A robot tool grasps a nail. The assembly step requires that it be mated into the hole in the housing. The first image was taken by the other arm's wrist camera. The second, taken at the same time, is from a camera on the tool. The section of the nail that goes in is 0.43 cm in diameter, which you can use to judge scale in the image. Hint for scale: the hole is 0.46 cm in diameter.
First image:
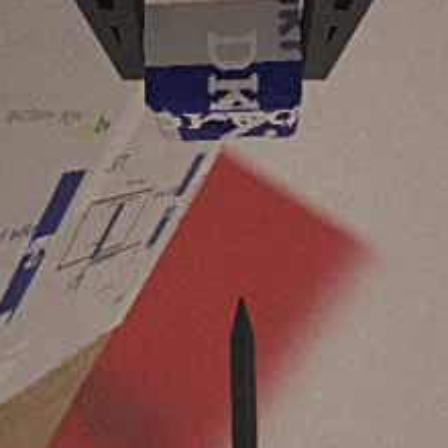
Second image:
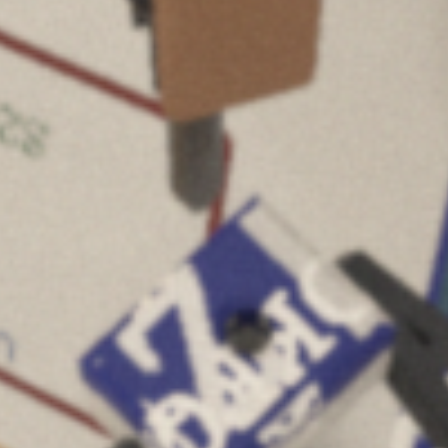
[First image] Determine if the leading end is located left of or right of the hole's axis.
Right
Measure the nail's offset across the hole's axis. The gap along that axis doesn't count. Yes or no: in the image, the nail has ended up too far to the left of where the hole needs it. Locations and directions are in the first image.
No
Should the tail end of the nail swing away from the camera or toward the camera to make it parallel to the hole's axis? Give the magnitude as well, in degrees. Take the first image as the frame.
0°
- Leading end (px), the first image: (241, 296)
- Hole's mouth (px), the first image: (217, 126)
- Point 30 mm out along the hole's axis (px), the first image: (221, 313)
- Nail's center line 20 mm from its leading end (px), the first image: (244, 420)
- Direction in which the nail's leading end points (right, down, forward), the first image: [-0.02, -1.00, 0.04]
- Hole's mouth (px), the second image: (248, 328)
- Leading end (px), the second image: (196, 212)
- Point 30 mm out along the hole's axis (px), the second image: (253, 200)
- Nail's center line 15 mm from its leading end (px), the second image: (194, 134)
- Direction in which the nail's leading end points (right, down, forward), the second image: [0.00, 0.20, 0.98]
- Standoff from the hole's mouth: 27.3 mm
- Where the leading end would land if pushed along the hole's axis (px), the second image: (199, 326)
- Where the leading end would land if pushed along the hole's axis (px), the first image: (237, 131)
